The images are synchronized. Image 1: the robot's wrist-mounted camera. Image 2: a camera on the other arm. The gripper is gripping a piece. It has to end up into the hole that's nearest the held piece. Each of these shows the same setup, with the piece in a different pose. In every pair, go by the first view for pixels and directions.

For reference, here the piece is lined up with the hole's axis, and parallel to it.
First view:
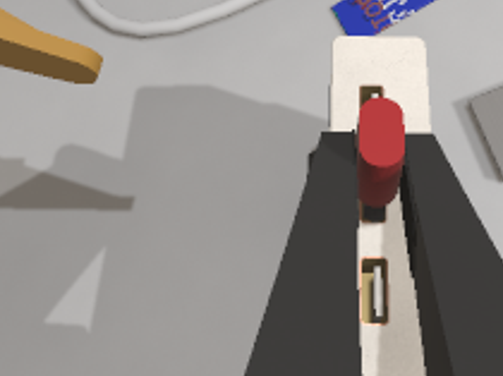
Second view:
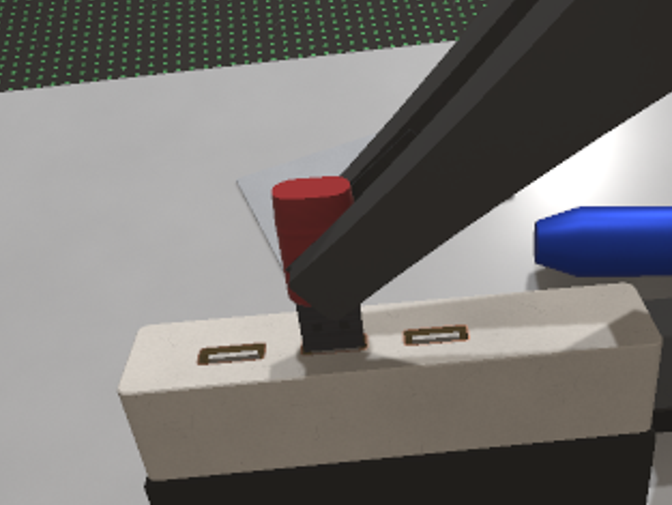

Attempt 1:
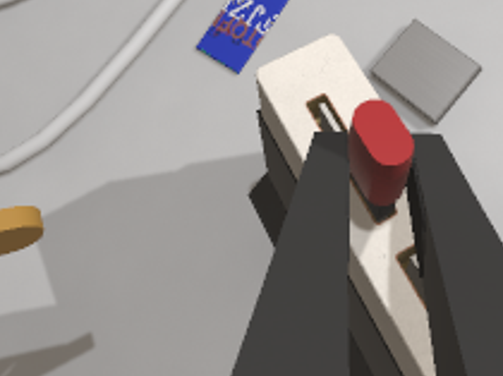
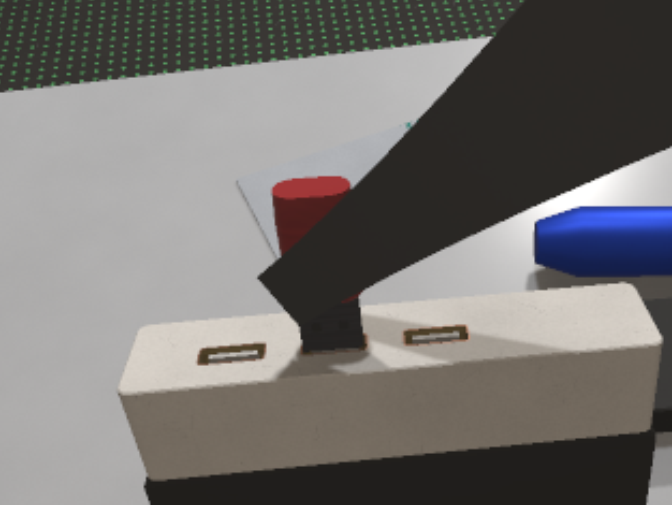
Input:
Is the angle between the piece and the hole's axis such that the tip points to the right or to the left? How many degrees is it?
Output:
Left, 0.5 degrees
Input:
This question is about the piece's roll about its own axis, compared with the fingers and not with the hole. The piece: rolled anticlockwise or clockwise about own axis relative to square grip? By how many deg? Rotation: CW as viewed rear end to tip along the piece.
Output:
Anticlockwise, 30.3 degrees
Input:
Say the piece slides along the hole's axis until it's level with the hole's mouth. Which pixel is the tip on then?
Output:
x=371, y=193

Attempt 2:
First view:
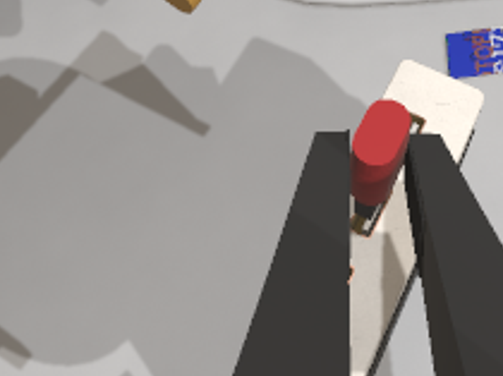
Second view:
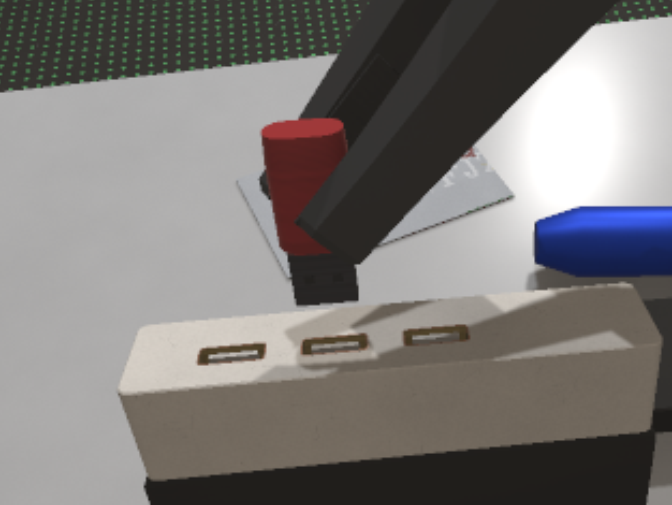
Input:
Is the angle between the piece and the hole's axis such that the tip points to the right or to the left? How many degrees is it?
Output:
0.0 degrees
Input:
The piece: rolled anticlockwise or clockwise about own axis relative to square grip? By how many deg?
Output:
Clockwise, 26.1 degrees
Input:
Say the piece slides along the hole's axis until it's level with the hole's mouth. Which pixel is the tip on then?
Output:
x=371, y=208

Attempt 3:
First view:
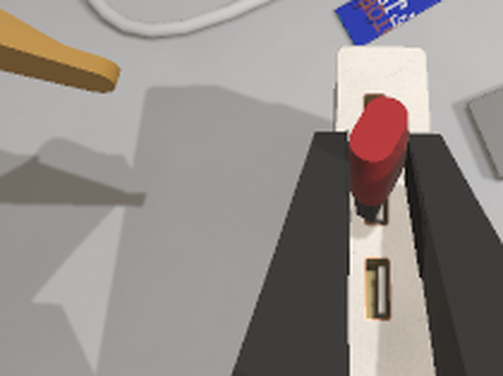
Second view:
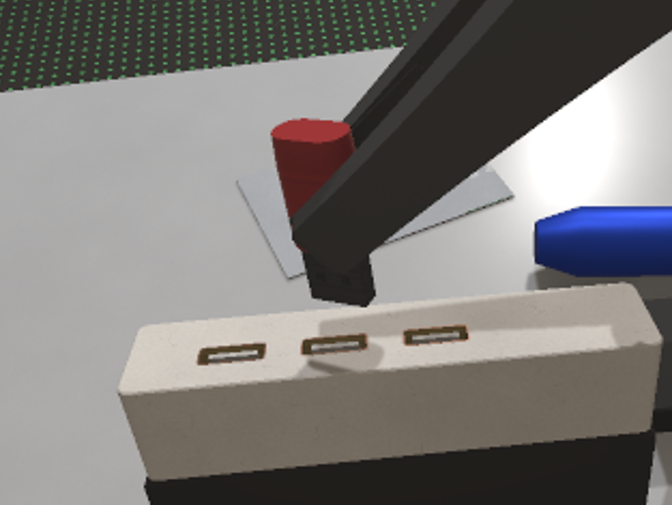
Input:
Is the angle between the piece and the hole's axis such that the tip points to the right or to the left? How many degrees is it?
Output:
Right, 2.4 degrees
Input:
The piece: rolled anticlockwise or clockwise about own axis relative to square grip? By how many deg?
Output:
Clockwise, 28.5 degrees
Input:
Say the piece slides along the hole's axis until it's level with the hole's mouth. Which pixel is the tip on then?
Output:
x=373, y=210

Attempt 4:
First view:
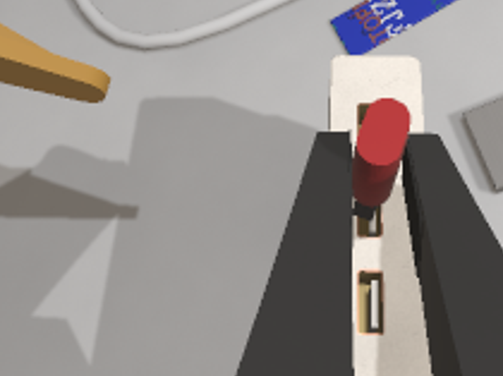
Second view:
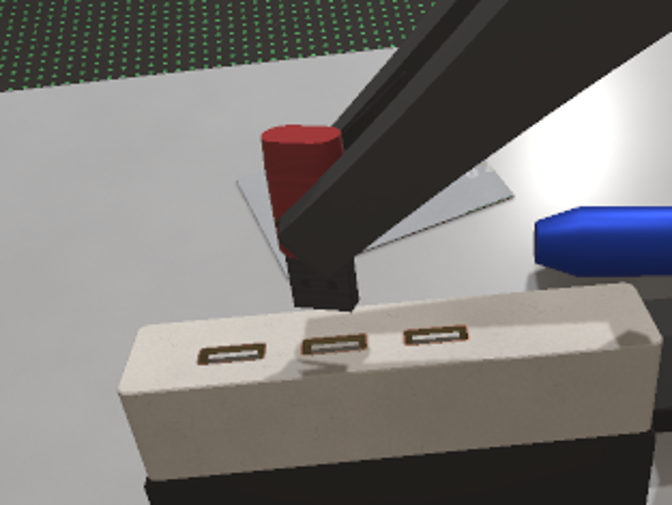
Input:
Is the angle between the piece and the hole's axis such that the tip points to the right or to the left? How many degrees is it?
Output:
Left, 1.5 degrees
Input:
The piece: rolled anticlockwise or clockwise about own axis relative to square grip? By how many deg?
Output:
Clockwise, 19.1 degrees
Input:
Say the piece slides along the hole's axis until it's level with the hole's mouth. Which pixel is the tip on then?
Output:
x=368, y=207
